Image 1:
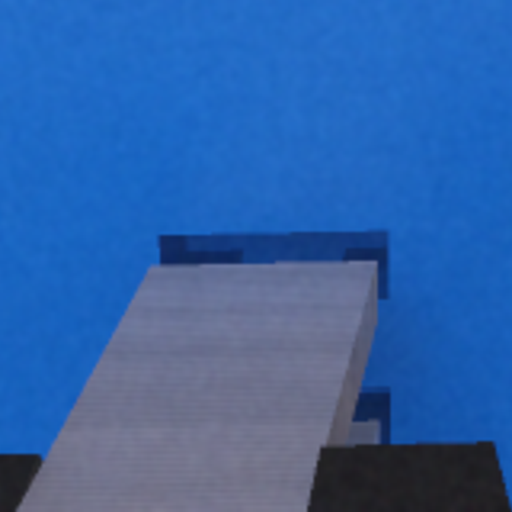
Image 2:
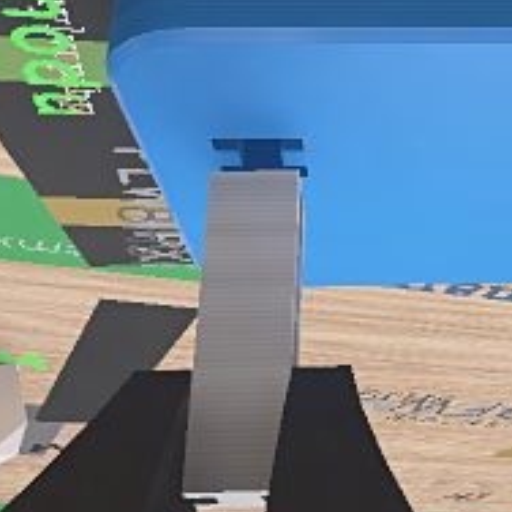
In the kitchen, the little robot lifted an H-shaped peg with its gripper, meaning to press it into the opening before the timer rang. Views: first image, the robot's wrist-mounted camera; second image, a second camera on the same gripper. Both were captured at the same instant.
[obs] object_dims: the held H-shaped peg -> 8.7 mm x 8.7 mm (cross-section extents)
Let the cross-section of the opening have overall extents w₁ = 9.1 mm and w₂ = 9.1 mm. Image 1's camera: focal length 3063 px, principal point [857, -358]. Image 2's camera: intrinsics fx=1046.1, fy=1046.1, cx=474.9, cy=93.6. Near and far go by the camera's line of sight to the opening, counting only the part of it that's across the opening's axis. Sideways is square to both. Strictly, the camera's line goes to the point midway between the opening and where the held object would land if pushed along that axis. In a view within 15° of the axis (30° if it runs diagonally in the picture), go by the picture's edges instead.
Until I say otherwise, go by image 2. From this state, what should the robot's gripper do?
It's lined up and straight, so guide it straight in.
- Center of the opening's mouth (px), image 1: [275, 345]
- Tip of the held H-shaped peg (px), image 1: [265, 373]
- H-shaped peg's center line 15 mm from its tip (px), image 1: [216, 508]
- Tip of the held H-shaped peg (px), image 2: [259, 189]
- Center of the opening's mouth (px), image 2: [261, 158]
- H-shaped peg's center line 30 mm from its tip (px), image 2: [240, 496]
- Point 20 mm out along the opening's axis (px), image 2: [249, 346]
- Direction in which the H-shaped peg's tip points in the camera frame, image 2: [-0.04, -0.87, 0.49]
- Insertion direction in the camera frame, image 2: [-0.04, -0.87, 0.49]
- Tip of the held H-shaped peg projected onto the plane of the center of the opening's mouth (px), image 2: [261, 158]
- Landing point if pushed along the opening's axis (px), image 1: [275, 346]
